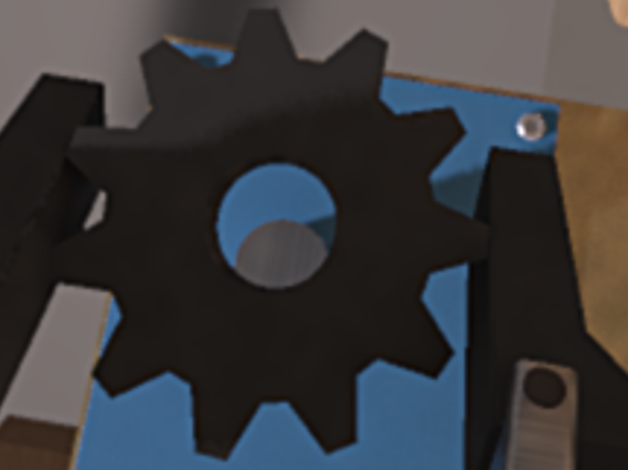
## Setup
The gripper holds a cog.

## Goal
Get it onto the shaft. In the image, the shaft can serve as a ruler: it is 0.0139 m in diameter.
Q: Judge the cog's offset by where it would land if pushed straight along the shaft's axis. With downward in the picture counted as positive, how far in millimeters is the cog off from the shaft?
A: -5.9 mm

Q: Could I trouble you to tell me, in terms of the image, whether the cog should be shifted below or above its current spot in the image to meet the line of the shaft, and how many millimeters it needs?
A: Below, 5.9 mm

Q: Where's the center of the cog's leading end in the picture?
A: [277, 224]

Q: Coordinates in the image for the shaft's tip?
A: [281, 268]

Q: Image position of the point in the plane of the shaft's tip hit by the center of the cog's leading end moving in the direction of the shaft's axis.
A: [281, 226]

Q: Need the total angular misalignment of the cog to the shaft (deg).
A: 0°
